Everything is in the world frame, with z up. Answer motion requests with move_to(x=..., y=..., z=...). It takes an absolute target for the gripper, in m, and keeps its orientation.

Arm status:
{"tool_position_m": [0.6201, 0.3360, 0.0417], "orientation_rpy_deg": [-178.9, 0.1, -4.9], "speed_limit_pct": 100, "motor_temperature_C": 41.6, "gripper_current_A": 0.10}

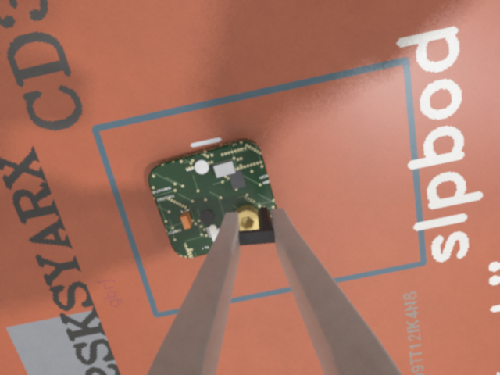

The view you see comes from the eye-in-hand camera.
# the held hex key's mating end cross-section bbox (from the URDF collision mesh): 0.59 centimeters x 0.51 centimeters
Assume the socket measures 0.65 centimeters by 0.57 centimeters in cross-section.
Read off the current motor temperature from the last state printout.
41.6 C
